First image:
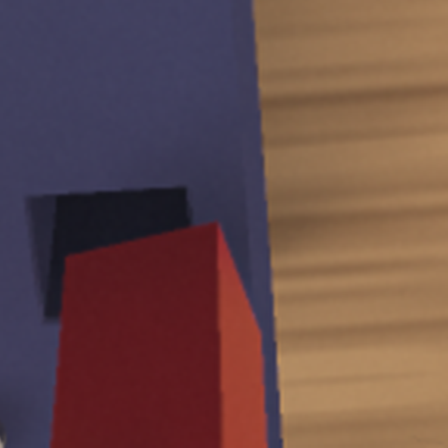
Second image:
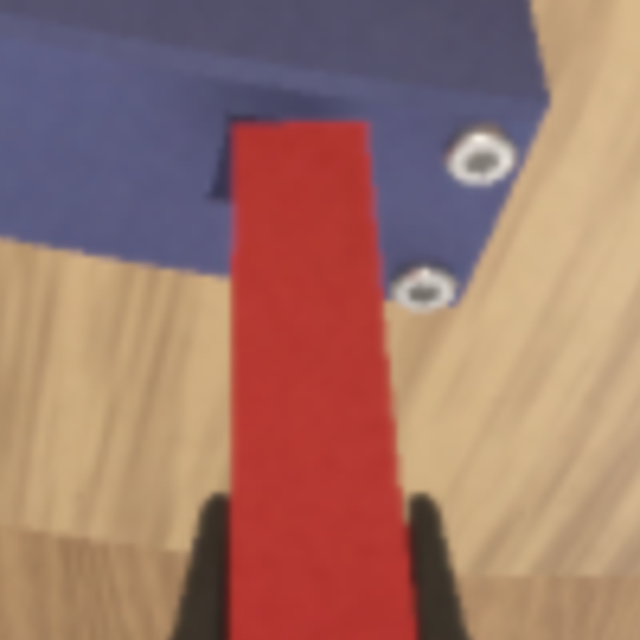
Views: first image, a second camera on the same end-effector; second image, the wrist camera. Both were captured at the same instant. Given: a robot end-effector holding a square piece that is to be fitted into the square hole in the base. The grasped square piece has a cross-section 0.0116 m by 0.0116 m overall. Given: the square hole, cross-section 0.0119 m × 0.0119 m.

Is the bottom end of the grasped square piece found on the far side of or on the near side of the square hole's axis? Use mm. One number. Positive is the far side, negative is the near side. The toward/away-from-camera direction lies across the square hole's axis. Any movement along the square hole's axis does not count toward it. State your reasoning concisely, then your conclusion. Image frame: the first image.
The first image: tip at [164, 296], square hole at [113, 256]
The second image: tip at [300, 167], square hole at [282, 169]
Let g be the gap along the axis, d the offset away from the first image's camera, and s the offset to the right in the first image
s ≈ 3.9 mm
In the first image it looks 2.5 mm out along the axis: 0.7 g + 0.71 d - 0.01 s = 2.5
In the second image it looks 1.6 mm across the axis (right is positive): 0.95 d + 0.3 s = 1.6
Solving: g = 3.2 mm, d = 0.5 mm
So: 0.5
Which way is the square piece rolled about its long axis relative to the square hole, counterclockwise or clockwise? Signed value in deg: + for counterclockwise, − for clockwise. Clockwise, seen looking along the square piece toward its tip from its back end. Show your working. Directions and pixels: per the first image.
Across its tip, its midline runs from [90, 313] to [239, 278]
Matched to the square hole, that would run from [87, 300] to [242, 291]
So it's rolled about 13° counterclockwise
So: 13
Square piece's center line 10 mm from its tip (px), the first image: [163, 416]
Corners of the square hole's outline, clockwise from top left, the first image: [28, 199], [186, 189], [197, 312], [44, 321]
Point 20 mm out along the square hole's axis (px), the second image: [280, 335]
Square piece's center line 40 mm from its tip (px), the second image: [317, 550]
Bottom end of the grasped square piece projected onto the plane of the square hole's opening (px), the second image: [300, 142]
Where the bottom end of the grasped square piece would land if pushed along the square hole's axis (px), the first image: [165, 262]
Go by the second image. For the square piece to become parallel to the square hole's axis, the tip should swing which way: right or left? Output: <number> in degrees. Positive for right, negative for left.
2
